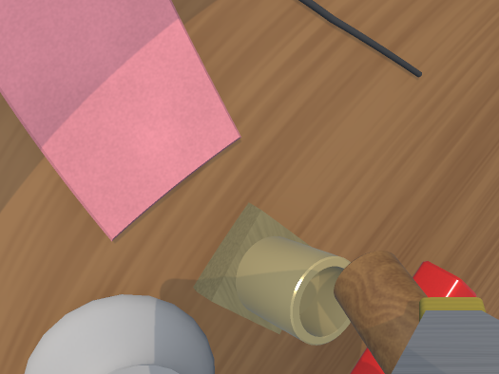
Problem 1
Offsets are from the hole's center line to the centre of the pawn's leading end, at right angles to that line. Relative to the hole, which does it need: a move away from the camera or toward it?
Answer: away
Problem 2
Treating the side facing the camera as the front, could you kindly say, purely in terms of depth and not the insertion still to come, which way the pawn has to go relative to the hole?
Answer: Toward the back
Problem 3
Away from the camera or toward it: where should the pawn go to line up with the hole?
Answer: Away from it
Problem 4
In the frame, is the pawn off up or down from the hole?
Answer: up
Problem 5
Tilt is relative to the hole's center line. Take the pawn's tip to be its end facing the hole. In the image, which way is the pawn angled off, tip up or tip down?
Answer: Tip up
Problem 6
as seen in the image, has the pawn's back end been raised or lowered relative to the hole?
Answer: it's been lowered.
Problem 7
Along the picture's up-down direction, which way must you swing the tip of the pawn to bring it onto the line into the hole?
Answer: Downward
